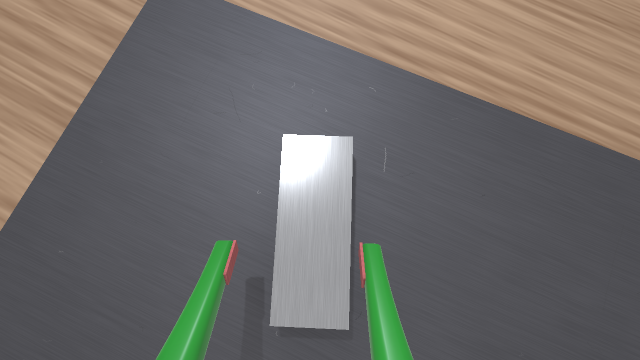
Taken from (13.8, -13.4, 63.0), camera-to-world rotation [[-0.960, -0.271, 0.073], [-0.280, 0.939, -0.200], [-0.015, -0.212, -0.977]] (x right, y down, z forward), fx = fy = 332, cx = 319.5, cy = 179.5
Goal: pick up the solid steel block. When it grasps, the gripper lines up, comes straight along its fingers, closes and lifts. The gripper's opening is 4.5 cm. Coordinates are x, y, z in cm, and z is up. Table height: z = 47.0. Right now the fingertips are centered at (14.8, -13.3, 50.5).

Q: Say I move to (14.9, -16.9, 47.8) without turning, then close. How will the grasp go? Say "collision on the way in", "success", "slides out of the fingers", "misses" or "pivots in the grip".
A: success
